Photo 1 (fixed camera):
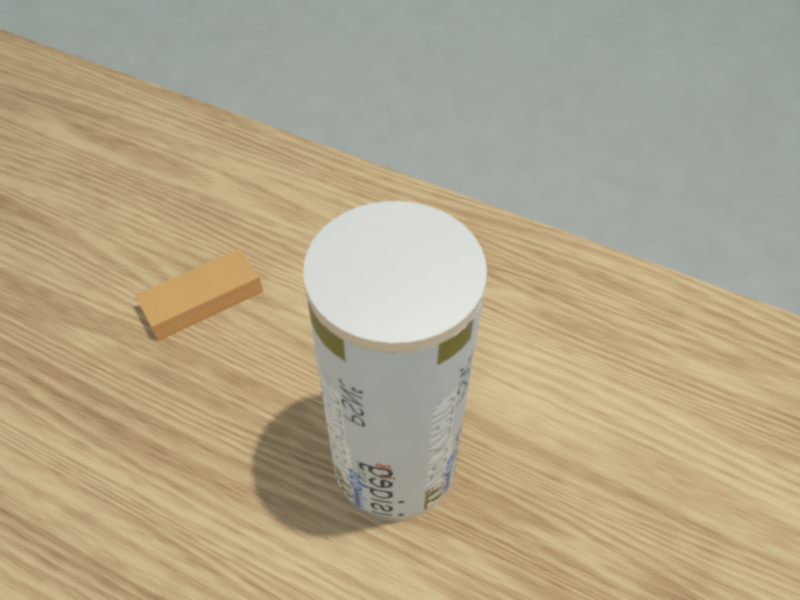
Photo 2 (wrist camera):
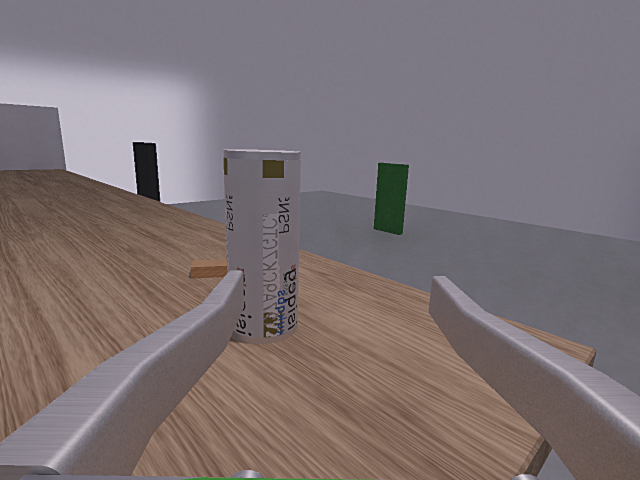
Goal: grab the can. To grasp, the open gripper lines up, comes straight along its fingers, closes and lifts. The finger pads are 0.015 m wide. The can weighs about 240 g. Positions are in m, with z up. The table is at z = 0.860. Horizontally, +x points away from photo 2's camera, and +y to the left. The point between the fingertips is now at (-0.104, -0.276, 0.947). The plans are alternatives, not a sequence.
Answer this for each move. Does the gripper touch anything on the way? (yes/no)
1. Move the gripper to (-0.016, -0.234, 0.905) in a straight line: no
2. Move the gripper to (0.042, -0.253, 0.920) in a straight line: yes
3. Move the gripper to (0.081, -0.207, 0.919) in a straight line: yes
